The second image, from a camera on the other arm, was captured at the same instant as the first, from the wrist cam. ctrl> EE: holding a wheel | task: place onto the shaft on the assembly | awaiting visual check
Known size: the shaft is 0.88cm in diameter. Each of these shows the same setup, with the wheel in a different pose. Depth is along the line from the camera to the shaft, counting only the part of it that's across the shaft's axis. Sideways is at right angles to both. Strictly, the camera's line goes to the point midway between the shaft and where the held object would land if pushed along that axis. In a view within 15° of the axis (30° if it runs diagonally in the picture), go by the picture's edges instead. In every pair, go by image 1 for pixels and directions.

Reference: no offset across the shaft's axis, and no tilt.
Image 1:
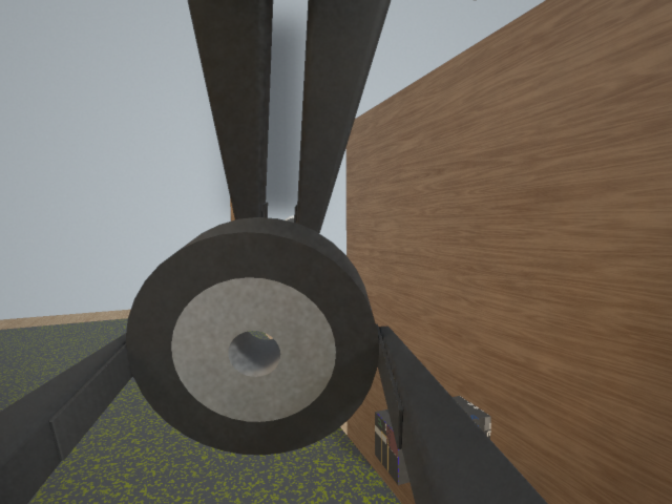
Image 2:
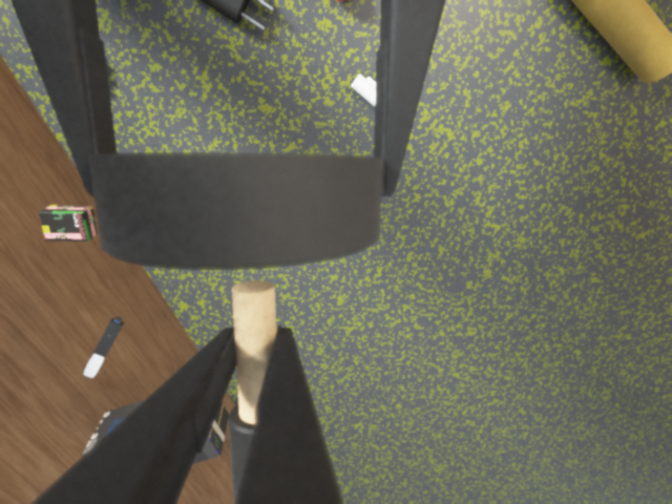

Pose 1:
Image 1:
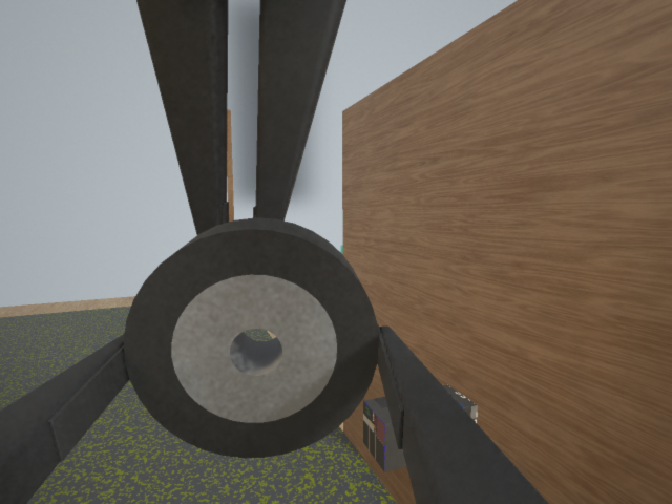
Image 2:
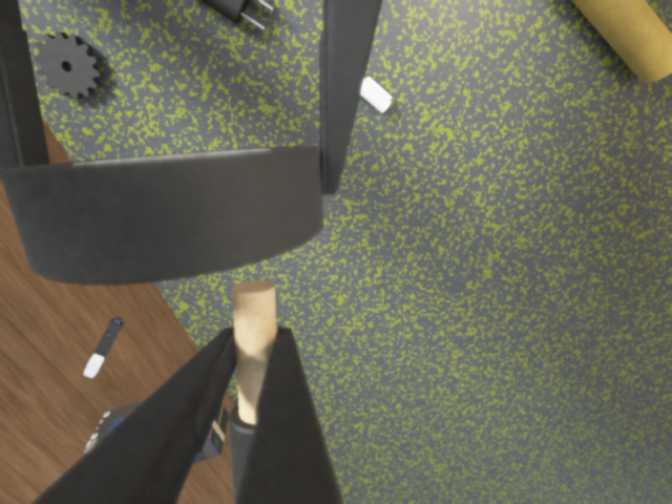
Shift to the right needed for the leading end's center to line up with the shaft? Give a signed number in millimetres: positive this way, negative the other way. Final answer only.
-10
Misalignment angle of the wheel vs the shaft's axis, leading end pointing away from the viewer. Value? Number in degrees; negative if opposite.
6
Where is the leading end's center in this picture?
[262, 321]
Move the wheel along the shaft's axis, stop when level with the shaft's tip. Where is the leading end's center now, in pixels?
[268, 302]

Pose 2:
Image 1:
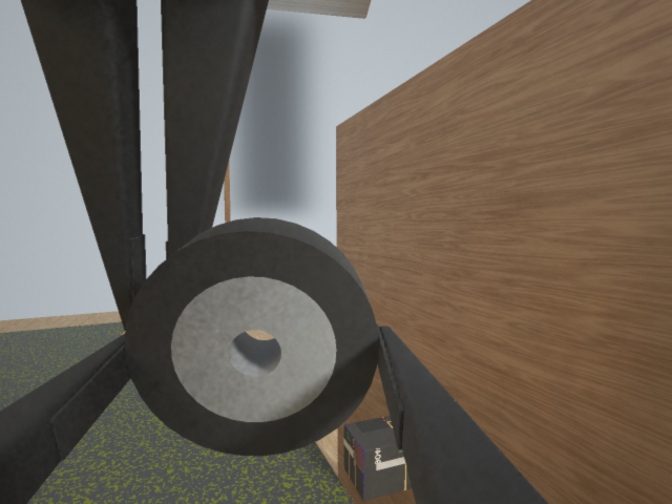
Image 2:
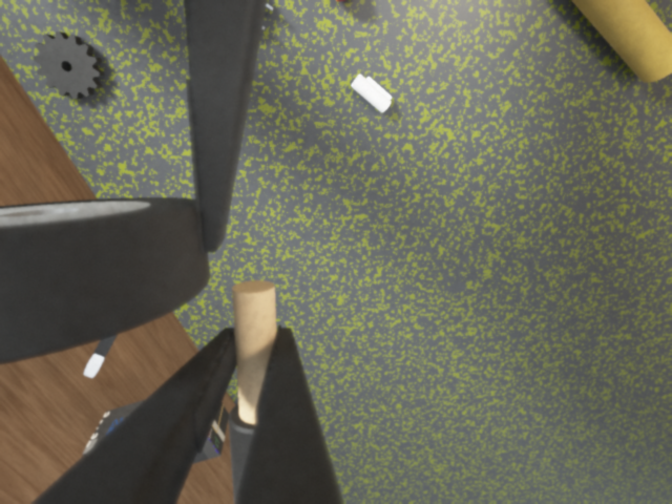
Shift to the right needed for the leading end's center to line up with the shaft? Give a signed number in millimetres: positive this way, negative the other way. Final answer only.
-24
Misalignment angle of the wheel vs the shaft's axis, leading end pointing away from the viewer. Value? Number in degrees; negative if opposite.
2
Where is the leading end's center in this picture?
[263, 320]
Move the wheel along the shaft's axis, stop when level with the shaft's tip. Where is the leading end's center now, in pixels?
[264, 318]

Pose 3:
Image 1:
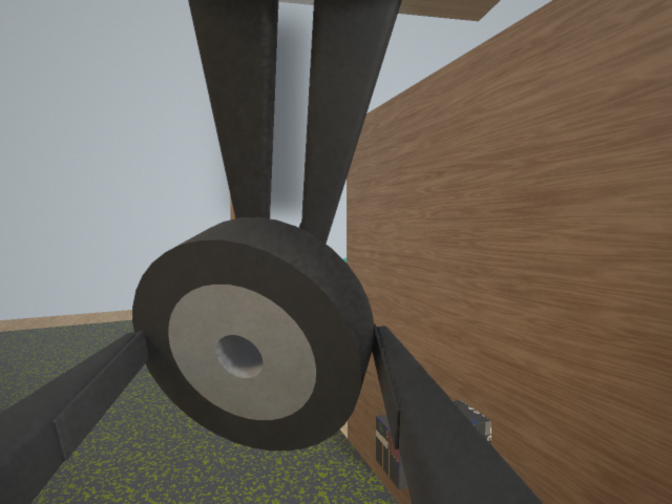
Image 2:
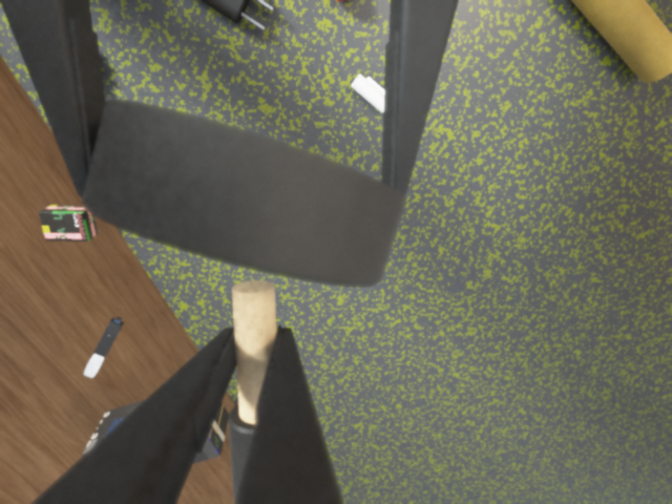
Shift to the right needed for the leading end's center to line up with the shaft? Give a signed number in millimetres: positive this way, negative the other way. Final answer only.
2
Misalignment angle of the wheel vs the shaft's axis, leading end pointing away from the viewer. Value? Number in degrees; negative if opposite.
-11
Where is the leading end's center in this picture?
[270, 317]
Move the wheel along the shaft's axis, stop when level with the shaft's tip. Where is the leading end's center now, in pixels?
[275, 300]
